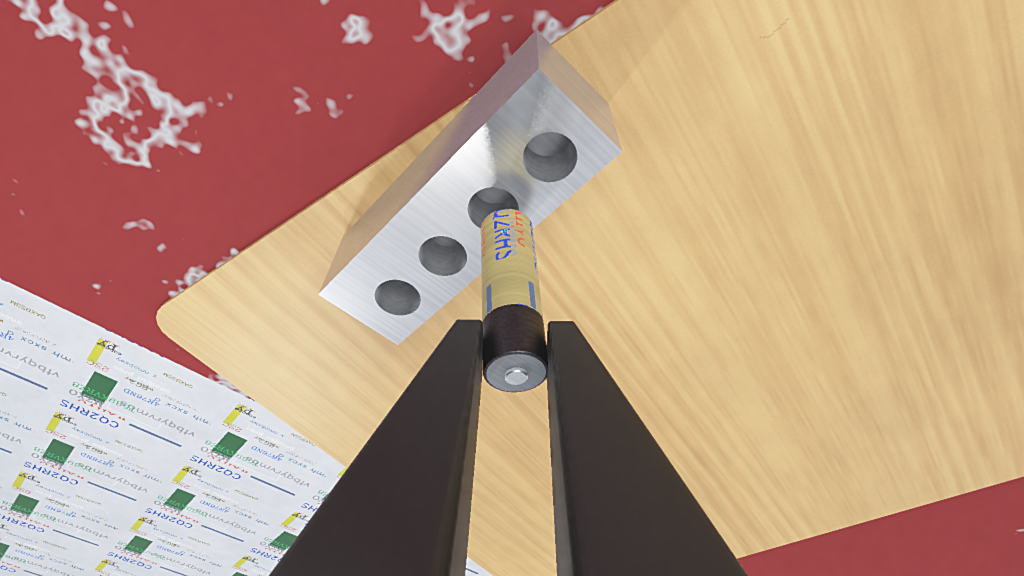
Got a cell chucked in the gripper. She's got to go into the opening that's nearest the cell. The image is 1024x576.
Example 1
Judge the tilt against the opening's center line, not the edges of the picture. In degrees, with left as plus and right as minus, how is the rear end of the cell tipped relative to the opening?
-4°
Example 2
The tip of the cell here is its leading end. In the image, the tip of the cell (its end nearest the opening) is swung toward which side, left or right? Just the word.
left
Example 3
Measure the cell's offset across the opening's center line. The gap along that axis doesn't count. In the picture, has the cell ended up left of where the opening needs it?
No
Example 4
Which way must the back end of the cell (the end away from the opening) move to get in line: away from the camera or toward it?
Toward it
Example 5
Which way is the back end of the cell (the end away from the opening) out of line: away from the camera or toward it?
Away from the camera
